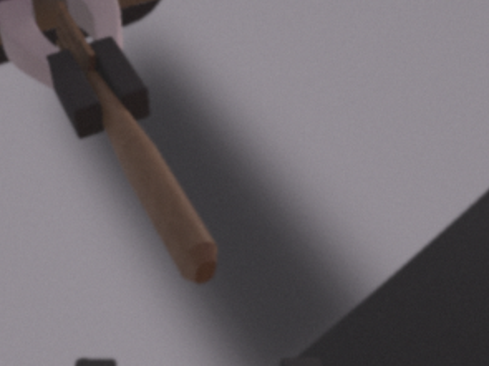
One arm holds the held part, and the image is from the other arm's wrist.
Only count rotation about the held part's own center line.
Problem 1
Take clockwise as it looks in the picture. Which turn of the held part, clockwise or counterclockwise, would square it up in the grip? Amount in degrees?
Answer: counterclockwise, 9°
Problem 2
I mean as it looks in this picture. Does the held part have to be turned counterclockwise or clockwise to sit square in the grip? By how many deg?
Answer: counterclockwise, 9°
